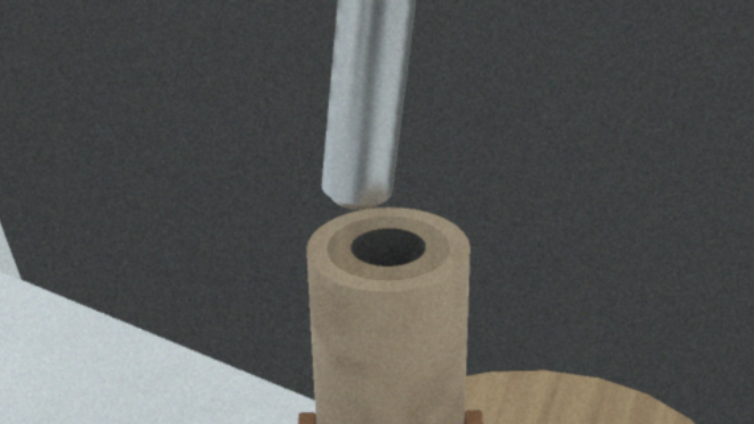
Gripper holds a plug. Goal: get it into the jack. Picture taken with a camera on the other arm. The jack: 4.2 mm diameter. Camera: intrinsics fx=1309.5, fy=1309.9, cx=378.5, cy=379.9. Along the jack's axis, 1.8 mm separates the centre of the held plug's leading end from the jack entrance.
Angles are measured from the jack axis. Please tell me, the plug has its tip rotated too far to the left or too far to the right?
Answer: Too far to the left.
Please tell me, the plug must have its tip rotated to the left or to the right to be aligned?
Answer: To the right.
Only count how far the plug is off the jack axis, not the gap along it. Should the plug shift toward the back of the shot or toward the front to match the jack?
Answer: Toward the front
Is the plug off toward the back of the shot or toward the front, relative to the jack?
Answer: Toward the back
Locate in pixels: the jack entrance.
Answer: [388, 247]
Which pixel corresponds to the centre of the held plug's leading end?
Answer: [356, 197]
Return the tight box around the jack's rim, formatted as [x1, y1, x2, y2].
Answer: [350, 228, 425, 267]
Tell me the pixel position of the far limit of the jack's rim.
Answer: [387, 228]
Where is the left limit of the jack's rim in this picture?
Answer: [350, 248]
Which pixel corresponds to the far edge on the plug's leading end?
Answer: [356, 185]
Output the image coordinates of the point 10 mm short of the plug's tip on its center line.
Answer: [374, 27]
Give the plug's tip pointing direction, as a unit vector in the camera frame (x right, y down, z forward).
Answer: [-0.10, 0.80, 0.59]
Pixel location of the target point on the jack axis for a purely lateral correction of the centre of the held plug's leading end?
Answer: [388, 219]
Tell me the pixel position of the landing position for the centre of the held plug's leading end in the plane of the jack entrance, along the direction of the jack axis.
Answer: [357, 224]
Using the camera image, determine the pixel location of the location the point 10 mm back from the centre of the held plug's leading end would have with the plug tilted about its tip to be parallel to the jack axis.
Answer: [351, 26]
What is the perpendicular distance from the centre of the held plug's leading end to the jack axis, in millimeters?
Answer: 3.1
